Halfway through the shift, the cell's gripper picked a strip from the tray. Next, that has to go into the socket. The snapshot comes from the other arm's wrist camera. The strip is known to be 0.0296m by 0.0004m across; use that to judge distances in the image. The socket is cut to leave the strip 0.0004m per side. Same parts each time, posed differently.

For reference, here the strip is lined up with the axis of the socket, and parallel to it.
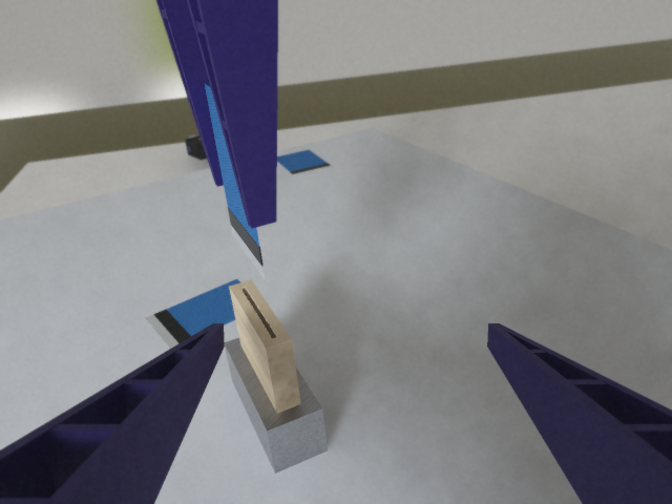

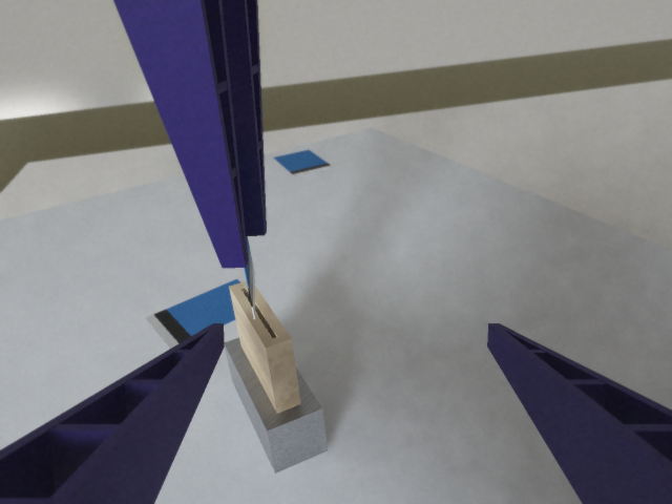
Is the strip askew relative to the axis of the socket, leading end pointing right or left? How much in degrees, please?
0.9° right

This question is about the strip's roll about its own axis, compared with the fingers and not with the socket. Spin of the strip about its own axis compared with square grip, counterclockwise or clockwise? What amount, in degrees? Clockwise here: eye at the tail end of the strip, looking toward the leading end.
15.4° counterclockwise

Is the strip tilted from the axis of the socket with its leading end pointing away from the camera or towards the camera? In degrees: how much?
4.4° towards

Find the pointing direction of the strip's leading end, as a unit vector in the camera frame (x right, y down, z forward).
[0.11, 0.90, 0.42]

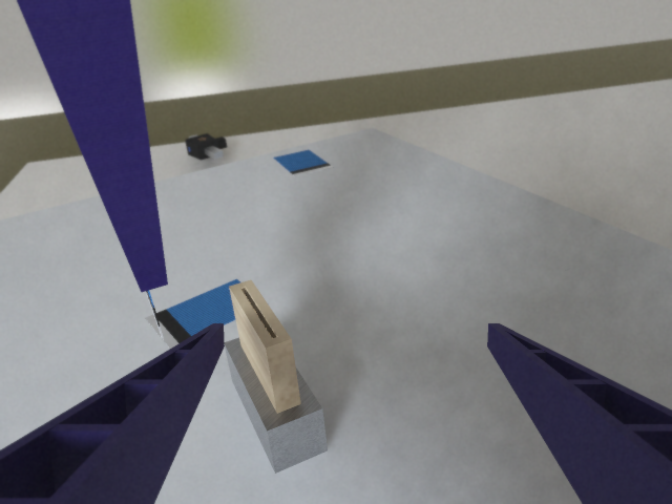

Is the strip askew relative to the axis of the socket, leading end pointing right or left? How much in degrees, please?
0.0°

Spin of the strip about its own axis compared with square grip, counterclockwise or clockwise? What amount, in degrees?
0.0°

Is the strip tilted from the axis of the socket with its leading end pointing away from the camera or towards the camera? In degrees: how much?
0.1° towards

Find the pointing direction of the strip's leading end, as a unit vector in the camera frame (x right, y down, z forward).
[0.08, 0.87, 0.49]

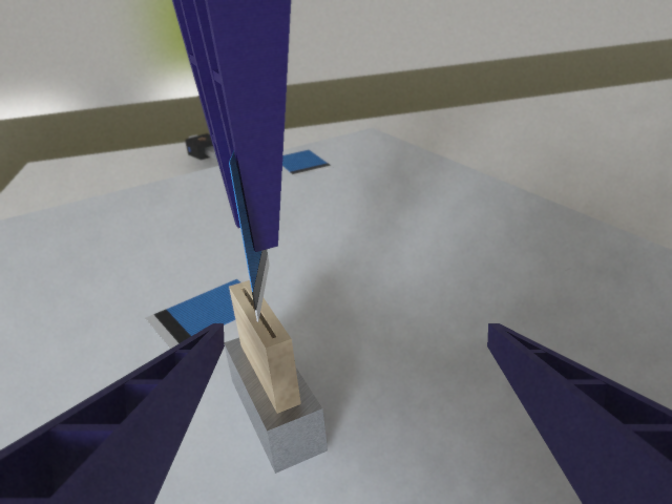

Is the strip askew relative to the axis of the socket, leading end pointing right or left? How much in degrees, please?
0.1° left

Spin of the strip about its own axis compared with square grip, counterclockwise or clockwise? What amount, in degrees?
25.4° clockwise

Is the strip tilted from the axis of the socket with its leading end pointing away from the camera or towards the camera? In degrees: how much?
1.5° away

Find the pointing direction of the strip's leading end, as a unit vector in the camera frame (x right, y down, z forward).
[0.07, 0.86, 0.51]

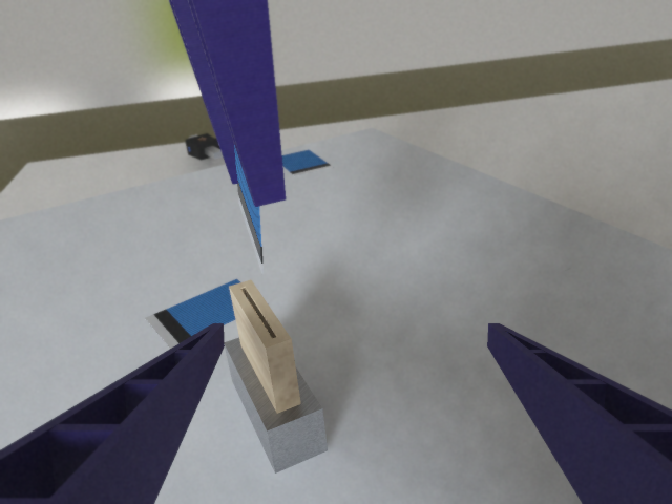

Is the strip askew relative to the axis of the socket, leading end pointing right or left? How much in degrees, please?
3.9° left

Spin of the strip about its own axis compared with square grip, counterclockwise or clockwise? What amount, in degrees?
1.2° counterclockwise

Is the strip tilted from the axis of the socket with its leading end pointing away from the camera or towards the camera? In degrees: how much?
16.2° away

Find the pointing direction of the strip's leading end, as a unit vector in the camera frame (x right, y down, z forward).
[-0.05, 0.72, 0.70]

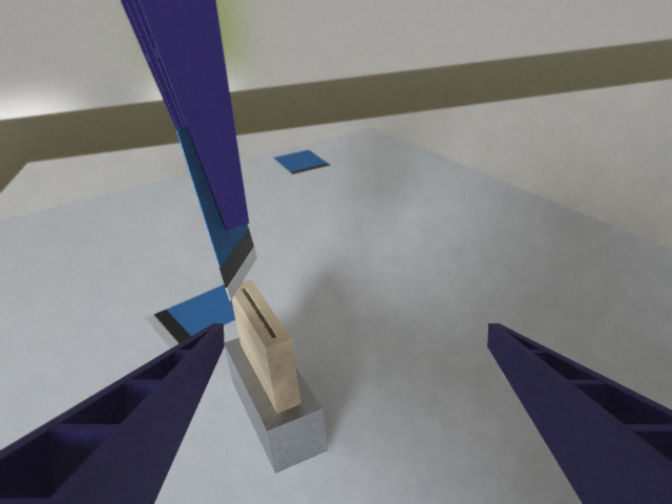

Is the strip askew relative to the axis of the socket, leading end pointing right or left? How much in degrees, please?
5.7° right

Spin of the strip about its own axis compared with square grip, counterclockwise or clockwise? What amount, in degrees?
30.9° clockwise

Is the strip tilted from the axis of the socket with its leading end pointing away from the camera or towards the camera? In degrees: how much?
9.3° towards

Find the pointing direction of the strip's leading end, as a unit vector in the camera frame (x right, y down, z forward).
[0.21, 0.91, 0.36]

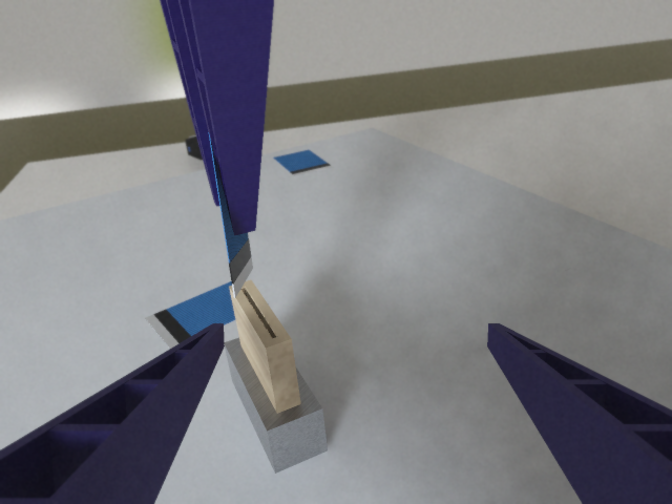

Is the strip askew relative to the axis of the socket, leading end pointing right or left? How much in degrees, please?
1.8° left

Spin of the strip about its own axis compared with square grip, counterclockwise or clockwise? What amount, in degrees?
26.6° clockwise

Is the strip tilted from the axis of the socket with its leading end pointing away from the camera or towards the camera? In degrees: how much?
15.0° towards

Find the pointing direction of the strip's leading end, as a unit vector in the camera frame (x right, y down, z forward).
[0.10, 0.96, 0.24]

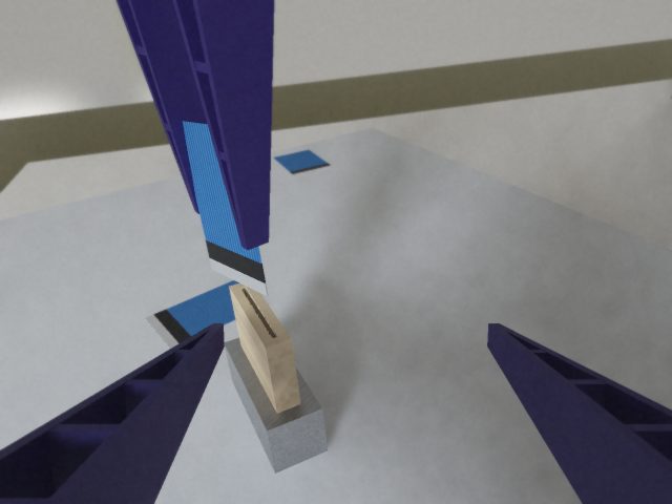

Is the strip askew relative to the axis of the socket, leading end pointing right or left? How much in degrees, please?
0.8° right

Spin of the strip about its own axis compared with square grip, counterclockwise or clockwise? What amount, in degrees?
6.8° counterclockwise

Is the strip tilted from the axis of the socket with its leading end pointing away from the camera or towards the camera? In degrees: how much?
5.7° towards

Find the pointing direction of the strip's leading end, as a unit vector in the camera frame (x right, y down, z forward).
[0.11, 0.91, 0.40]
